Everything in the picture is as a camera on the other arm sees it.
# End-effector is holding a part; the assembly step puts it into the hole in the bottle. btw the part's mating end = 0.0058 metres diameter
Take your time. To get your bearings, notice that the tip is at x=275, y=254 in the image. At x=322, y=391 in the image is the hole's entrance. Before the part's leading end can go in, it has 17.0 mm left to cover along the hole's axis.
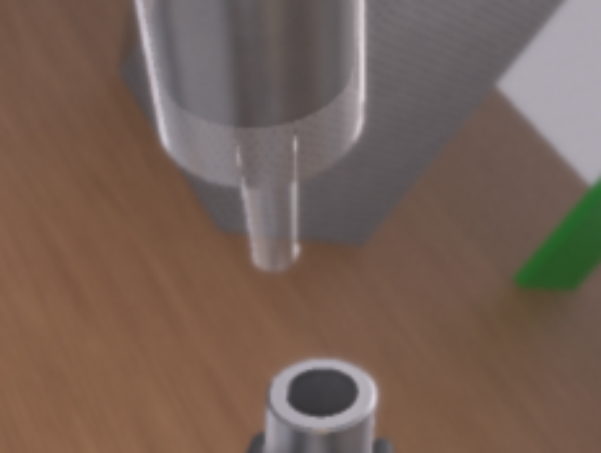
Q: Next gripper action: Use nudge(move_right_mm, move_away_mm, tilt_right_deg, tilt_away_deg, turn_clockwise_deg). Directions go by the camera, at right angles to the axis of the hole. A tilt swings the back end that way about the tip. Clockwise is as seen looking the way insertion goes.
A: nudge(5.7, -1.9, 4, 19, 0)
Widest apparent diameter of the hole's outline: 74 px
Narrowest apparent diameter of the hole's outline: 49 px
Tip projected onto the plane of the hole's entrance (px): x=271, y=381
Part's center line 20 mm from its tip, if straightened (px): x=280, y=85
